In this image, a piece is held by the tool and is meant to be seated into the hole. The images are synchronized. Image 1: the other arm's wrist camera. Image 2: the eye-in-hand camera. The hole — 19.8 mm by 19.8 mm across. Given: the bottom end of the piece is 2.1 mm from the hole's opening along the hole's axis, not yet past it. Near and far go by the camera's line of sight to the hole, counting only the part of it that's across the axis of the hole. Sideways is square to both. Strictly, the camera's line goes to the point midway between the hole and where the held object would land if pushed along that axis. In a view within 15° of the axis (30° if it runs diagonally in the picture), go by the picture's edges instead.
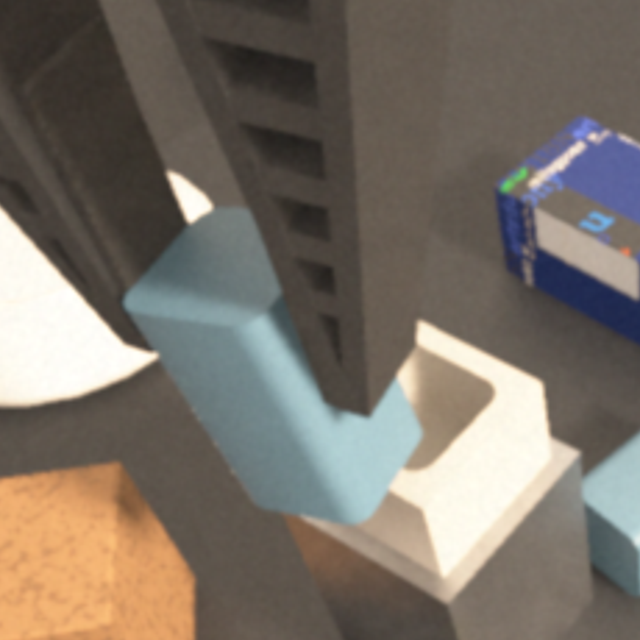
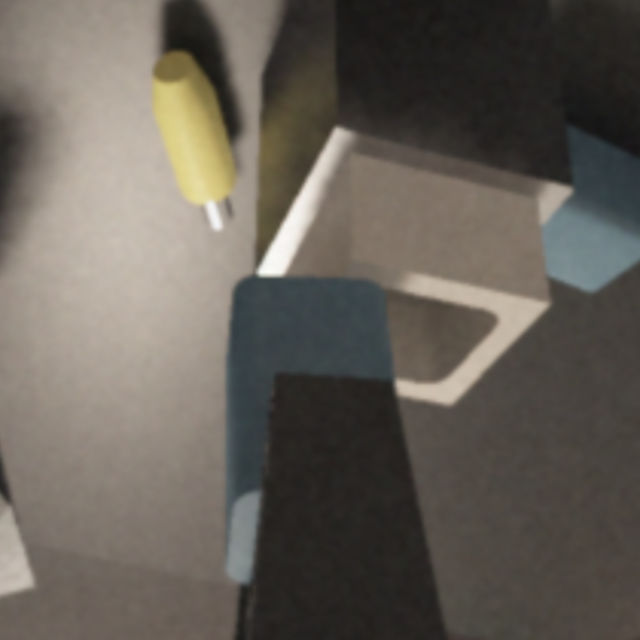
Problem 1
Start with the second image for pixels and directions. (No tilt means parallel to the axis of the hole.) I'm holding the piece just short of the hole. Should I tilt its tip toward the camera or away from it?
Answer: Toward the camera.

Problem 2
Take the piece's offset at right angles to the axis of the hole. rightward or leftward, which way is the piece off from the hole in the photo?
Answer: leftward

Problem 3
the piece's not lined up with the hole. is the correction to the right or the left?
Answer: to the right

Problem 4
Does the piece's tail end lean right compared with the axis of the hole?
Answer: yes

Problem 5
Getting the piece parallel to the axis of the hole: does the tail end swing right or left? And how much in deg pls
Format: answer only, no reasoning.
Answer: 3.5 deg left

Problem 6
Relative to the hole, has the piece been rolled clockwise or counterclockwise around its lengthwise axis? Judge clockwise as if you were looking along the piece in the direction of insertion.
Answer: counterclockwise

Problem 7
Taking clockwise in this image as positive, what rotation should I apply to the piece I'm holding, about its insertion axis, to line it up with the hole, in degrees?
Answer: +12.9°

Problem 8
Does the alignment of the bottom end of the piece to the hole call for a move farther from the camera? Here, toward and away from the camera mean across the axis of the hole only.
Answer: yes

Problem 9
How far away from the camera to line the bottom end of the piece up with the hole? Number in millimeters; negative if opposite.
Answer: 6

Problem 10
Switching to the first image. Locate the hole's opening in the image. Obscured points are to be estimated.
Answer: (409, 403)

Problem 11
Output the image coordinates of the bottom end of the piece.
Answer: (337, 463)

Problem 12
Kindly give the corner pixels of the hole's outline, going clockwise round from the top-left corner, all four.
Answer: (312, 419), (400, 334), (505, 388), (419, 479)

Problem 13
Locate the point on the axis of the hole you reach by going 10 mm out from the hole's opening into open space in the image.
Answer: (396, 354)

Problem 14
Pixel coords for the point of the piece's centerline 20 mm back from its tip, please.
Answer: (276, 350)

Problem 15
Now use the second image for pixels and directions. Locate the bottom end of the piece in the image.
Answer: (302, 331)

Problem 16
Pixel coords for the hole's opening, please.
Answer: (406, 339)

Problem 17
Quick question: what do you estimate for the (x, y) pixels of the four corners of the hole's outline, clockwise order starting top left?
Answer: (368, 283), (509, 314), (439, 388), (312, 363)

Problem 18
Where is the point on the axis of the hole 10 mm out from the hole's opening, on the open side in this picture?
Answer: (409, 403)

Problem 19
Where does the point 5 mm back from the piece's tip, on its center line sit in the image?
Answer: (304, 359)

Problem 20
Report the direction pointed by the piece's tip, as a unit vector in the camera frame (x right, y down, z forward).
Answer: [0.00, -0.82, 0.58]

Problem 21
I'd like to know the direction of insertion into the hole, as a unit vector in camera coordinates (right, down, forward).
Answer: [0.04, -0.90, 0.43]

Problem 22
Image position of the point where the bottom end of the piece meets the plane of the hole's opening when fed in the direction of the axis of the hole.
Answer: (302, 318)

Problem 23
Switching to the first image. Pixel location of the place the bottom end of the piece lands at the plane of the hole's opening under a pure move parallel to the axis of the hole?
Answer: (341, 473)
